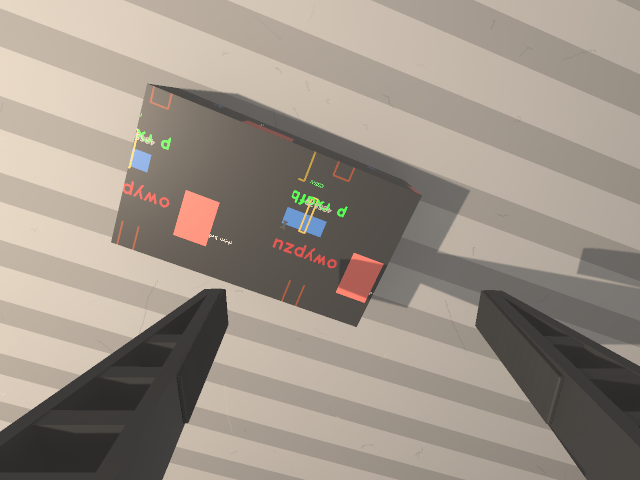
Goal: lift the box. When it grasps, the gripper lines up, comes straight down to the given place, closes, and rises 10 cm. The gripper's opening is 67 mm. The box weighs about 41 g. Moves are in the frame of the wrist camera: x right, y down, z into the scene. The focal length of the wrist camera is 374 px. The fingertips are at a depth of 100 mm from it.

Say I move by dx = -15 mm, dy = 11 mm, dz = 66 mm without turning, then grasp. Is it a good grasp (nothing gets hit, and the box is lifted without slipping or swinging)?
No.
